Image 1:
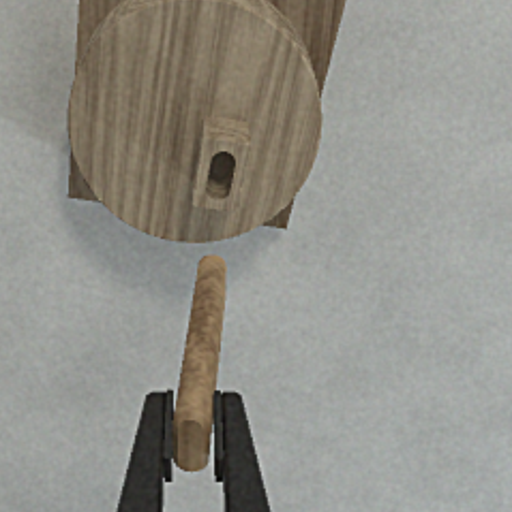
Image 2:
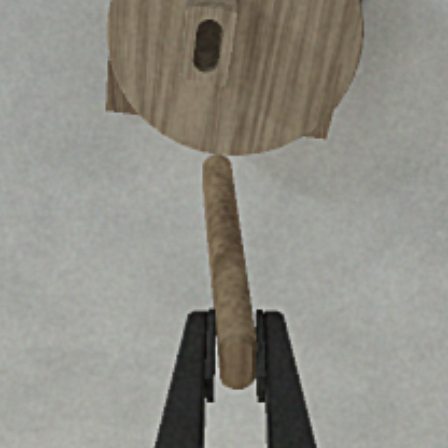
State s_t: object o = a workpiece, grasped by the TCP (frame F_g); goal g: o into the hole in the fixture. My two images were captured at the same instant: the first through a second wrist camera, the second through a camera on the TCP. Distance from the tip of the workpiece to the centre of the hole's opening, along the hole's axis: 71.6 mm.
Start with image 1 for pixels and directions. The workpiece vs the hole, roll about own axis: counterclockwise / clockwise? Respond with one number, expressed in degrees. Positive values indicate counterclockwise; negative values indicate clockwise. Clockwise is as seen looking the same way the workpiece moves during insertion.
9
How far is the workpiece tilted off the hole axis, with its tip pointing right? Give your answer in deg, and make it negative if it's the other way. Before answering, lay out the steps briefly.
Tip at (212, 280)
50 mm back along its center line: (196, 396)
If it were straight, that would be at (212, 403)
The difference has a component of 15.4 px left
At about 4.48 px/mm, that's 15.4 / 4.48 = 3.4 mm
Its rear end leans asin(3.4 / 50) = 4° that way, so its tip points right
So: 4
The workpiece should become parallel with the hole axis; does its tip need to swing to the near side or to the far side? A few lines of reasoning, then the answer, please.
If it were straight, the workpiece would be seen about 33° from end-on
It's seen about 31° from end-on
Its rear end leans 33 - 31 = 2° to the near side, so its tip points to the far side
So: near side
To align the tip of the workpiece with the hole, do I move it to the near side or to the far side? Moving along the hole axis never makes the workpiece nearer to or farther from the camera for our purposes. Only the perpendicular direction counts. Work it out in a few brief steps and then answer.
Image 1: tip at (212, 280), hole at (220, 176)
Image 2: tip at (216, 179), hole at (207, 46)
Let g be the gap along the axis, d the offset away from image 1's camera, and s the offset to the right in image 1
s ≈ -2.9 mm
In image 1 it looks 27.2 mm out along the axis: 0.44 g + 0.9 d + 0.01 s = 27.2
In image 2 it looks 33.2 mm out along the axis: 0.41 g - 0.91 d + 0.07 s = 33.2
Solving: g = 71.3 mm, d = -4.6 mm
So: far side
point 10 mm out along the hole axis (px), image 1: (221, 189)
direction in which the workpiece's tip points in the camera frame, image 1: [0.09, -0.63, 0.77]
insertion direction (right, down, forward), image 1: [0.02, -0.66, 0.75]
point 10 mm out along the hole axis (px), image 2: (207, 60)
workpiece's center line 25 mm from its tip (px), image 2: (223, 239)
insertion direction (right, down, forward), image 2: [-0.01, -0.67, 0.74]
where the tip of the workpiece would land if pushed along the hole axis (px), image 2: (217, 60)
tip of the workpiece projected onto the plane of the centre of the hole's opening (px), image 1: (212, 163)
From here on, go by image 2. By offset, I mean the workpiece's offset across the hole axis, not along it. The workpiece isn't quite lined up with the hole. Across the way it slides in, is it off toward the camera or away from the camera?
away
